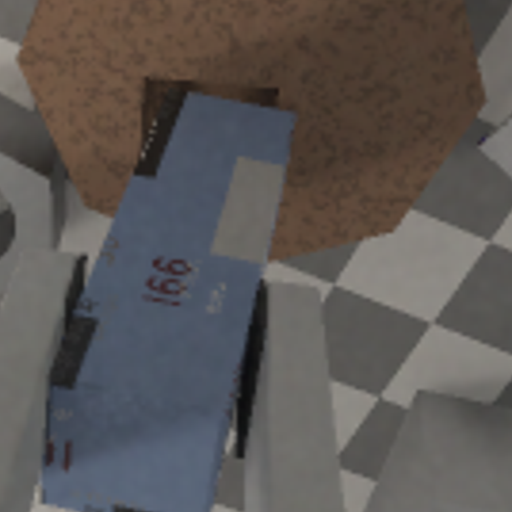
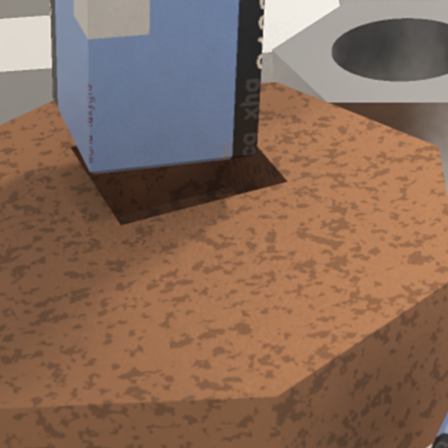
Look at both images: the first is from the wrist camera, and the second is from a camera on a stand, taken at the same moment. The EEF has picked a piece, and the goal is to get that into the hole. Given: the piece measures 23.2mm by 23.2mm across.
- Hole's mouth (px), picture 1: (206, 141)
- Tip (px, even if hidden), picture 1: (224, 154)
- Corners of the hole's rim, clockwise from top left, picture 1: (143, 76), (278, 88), (265, 202), (138, 191)
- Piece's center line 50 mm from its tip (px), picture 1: (174, 317)
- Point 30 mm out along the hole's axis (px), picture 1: (198, 230)
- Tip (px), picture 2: (152, 130)
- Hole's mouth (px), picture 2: (176, 164)
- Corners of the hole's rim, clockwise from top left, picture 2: (70, 147), (225, 109), (288, 181), (120, 225)
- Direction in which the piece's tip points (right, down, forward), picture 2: [-0.05, 0.83, 0.56]
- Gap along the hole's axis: 7.3 mm
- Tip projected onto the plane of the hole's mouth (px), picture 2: (157, 175)
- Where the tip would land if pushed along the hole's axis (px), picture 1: (225, 134)
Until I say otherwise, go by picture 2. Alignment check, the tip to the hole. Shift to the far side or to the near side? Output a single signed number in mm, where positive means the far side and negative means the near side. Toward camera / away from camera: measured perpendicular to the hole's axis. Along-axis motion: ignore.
2.7
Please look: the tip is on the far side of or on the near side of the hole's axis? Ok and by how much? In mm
Near side, 2.7 mm
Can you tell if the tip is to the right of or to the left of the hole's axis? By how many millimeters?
Left, 2.8 mm
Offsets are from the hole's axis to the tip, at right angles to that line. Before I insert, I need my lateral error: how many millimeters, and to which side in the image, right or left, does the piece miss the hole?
2.8 mm, left
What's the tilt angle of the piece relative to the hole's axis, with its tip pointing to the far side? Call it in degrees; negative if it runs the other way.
-1
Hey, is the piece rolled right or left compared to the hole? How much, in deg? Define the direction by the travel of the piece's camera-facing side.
Left, 3 deg
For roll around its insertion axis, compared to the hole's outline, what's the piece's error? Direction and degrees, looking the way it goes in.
Clockwise 3°
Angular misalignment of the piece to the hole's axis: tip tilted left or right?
Left
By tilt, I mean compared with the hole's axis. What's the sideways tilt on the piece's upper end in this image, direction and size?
Right, 7°
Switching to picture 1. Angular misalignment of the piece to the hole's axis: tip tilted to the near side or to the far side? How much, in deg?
Far side, 1 deg
